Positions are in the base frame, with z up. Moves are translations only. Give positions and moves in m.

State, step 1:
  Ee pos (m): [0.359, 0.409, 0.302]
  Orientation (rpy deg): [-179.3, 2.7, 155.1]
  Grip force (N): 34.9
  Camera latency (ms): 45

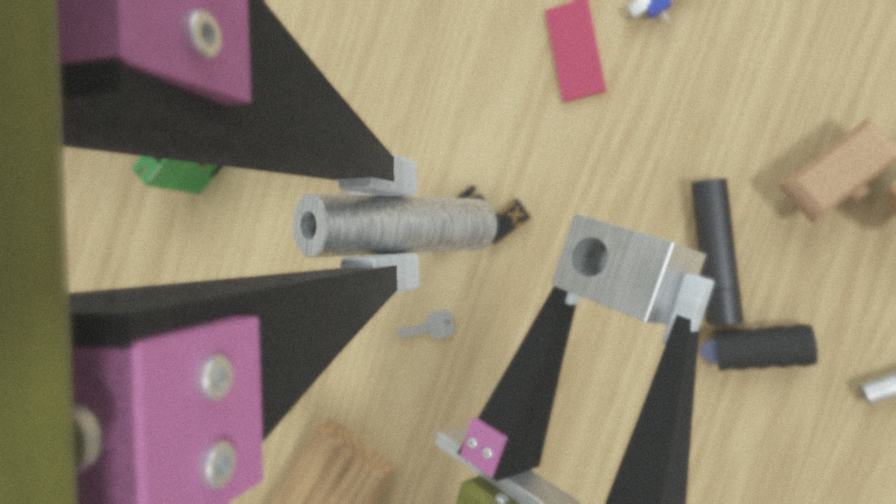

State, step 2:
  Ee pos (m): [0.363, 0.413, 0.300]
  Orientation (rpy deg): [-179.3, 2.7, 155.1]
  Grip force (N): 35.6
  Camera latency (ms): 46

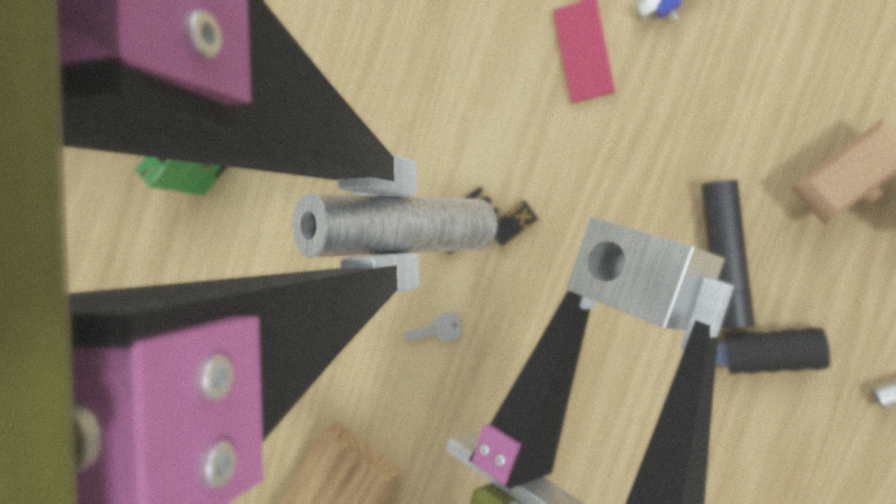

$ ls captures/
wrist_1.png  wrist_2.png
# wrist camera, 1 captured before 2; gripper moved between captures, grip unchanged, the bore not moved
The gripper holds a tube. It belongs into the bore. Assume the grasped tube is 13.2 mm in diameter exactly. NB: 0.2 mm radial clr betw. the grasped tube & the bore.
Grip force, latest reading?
35.6 N
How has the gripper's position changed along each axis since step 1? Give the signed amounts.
[0.004, 0.004, -0.002]
